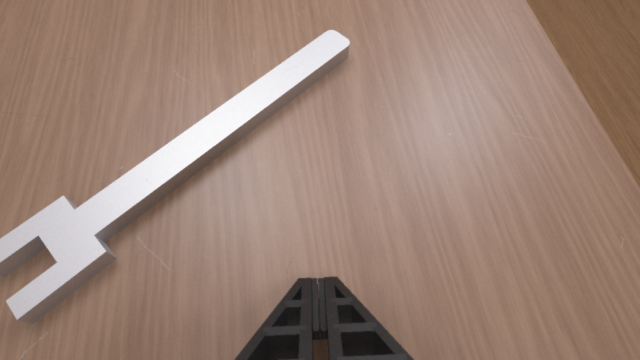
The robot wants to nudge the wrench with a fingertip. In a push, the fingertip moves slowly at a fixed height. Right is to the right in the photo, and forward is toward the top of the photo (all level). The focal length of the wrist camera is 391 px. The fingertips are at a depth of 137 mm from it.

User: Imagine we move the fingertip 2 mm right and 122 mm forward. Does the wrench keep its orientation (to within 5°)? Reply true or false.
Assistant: false
